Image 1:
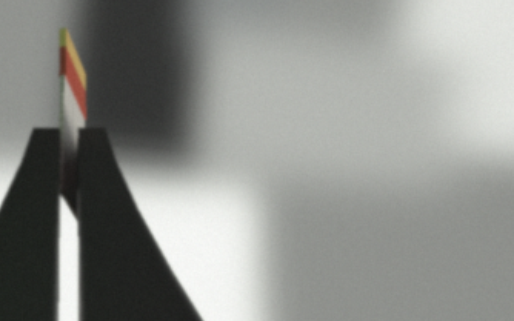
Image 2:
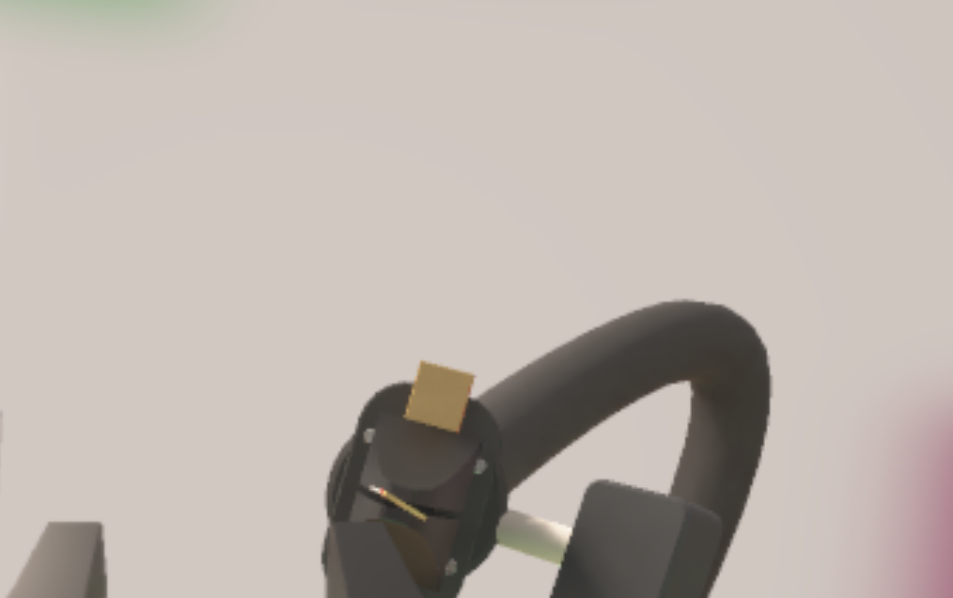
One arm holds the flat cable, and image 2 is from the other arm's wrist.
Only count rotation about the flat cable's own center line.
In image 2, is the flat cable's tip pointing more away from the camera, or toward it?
toward

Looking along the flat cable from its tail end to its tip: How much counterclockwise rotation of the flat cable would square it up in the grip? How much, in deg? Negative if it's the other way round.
-16
